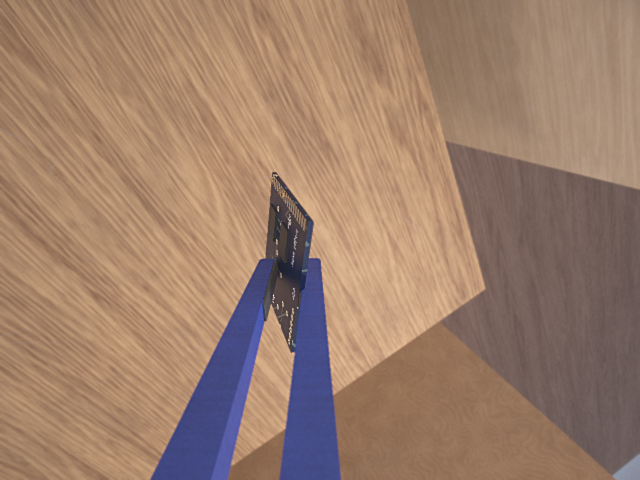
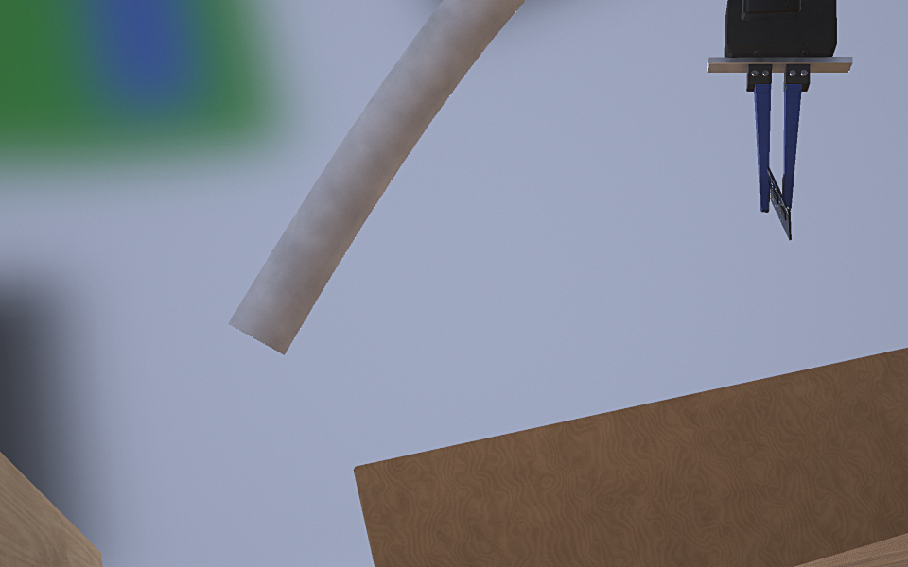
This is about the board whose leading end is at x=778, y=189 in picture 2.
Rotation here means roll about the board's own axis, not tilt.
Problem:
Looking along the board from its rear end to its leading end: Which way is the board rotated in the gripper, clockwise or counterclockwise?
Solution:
clockwise
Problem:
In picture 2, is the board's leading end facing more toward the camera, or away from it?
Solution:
toward
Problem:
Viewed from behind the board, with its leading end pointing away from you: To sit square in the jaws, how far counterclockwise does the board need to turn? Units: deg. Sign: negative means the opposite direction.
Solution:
+22
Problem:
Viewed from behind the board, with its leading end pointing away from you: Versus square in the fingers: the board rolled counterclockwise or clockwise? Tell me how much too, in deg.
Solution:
22° clockwise
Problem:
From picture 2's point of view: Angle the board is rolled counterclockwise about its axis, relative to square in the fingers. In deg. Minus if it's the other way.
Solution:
+22
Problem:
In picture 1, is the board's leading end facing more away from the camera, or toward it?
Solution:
toward
